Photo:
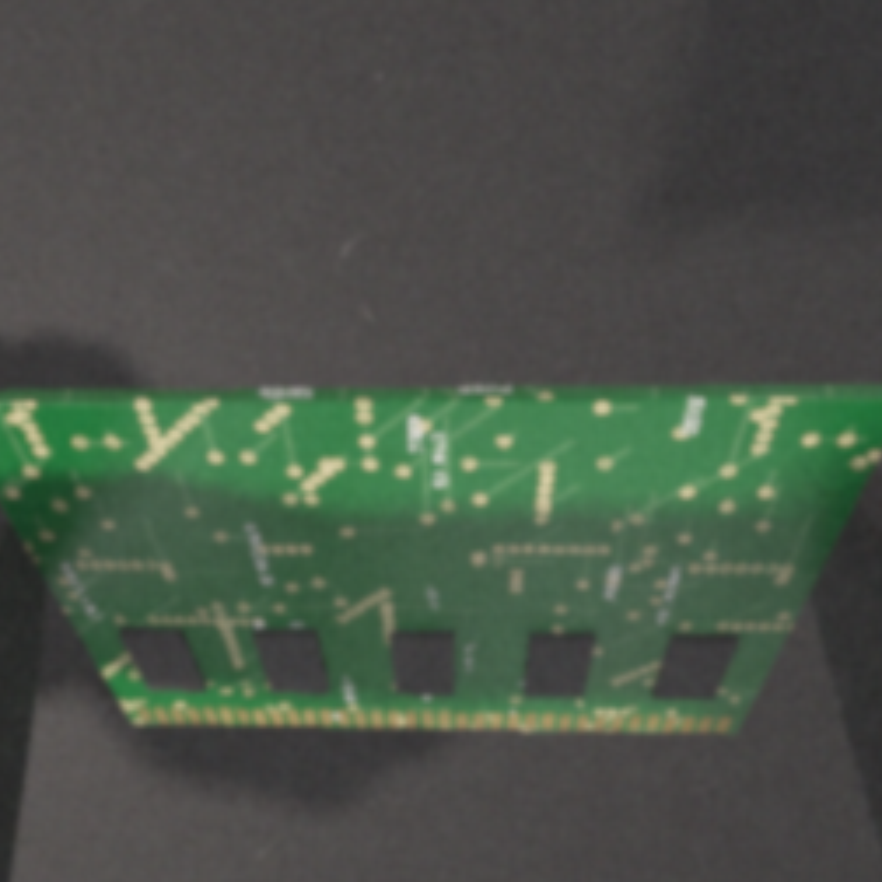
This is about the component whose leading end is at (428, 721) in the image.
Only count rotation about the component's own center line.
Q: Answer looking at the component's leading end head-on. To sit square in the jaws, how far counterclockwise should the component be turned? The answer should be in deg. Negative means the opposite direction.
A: -5.0

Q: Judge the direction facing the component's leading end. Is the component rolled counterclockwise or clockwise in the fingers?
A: Counterclockwise

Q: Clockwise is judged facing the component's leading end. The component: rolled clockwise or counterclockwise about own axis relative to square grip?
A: Counterclockwise
